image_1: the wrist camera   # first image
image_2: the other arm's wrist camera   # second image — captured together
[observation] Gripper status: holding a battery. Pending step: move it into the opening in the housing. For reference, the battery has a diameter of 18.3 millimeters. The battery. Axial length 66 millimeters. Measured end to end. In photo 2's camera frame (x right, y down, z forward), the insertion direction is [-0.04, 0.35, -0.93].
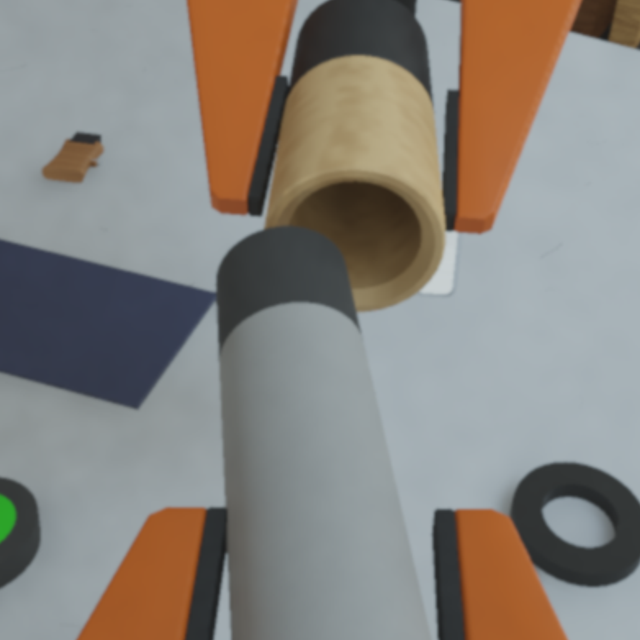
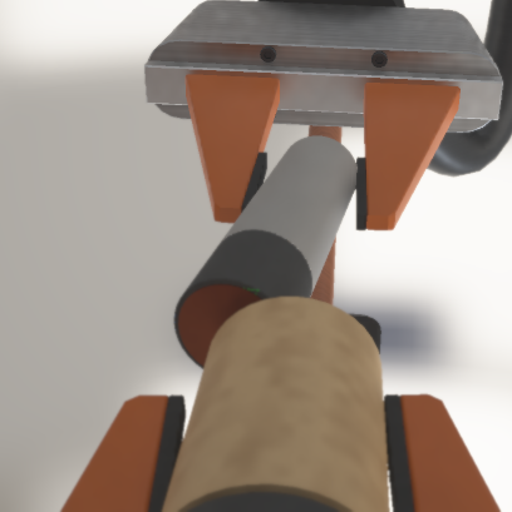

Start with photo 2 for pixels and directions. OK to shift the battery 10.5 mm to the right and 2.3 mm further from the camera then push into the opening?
No. Swing the battery's tail end 10 deg to the left, pivoting on its leading end. Then make that move, and guide it straight in.
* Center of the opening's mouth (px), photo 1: (354, 244)
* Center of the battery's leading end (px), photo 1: (281, 277)
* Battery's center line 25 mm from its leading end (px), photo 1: (299, 408)
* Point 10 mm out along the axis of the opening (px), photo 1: (352, 290)
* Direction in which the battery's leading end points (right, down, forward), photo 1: [-0.20, -0.52, 0.83]
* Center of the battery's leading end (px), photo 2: (229, 332)
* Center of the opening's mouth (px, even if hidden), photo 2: (294, 369)
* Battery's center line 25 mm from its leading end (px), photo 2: (273, 253)
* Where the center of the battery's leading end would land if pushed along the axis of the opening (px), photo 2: (226, 345)
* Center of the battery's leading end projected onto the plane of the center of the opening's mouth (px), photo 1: (283, 263)

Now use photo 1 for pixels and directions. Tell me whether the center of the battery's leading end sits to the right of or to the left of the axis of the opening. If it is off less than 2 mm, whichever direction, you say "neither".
Left

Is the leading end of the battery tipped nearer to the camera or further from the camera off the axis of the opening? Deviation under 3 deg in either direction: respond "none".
none
